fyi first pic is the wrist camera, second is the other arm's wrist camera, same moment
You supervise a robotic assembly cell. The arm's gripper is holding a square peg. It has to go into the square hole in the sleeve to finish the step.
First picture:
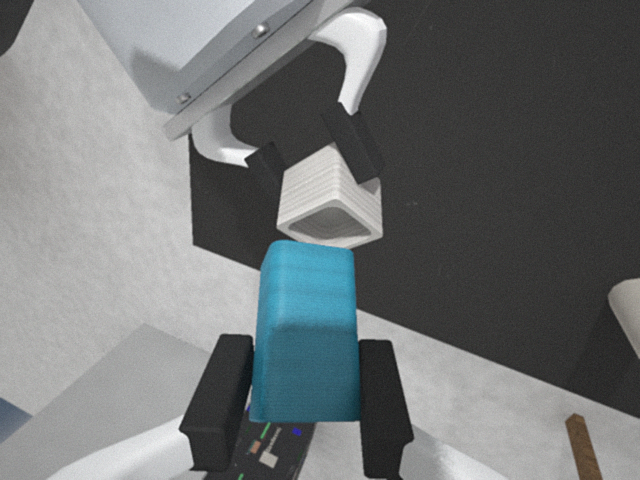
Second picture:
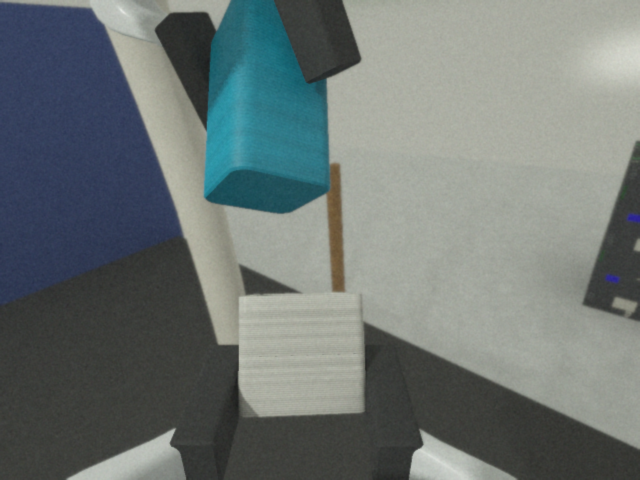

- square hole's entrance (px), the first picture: x=329, y=231
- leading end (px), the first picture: x=305, y=260
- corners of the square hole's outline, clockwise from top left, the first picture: x=282, y=227, x=335, y=203, x=376, y=235, x=325, y=253
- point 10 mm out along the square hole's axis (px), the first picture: x=328, y=257
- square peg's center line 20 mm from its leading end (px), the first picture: x=303, y=337
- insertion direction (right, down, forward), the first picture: [0.05, -0.86, 0.50]
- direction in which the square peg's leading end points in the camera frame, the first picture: [0.00, -0.90, 0.44]
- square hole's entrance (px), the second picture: x=301, y=294
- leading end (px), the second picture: x=265, y=195
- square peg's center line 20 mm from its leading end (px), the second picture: x=266, y=108
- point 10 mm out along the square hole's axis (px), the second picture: x=301, y=254
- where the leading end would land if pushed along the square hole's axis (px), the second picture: x=266, y=296
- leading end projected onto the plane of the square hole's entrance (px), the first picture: x=310, y=198
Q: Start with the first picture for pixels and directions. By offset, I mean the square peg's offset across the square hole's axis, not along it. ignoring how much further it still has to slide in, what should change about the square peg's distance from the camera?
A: make it farther
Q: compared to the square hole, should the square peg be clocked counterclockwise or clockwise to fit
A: clockwise
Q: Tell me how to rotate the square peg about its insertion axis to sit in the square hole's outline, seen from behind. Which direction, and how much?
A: Clockwise, 32 degrees
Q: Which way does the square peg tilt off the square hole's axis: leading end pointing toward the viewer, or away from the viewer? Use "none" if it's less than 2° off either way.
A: toward
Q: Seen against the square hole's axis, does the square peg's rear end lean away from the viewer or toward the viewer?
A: away
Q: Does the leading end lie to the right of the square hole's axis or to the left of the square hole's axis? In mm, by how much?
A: left, 6.8 mm
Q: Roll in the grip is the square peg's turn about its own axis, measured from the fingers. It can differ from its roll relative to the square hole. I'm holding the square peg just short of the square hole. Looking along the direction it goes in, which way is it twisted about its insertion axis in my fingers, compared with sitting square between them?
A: Clockwise
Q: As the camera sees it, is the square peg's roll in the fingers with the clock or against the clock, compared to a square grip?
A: with the clock
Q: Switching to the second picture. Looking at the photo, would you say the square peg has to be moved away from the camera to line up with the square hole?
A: Yes
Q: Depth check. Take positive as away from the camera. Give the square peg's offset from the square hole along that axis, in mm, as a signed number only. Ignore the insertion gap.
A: -17.1
